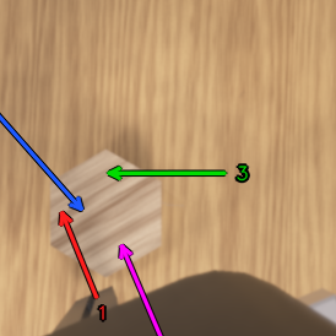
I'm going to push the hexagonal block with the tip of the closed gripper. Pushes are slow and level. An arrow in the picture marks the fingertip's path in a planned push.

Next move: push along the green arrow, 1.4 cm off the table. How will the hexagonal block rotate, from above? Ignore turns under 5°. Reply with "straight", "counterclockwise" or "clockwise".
counterclockwise
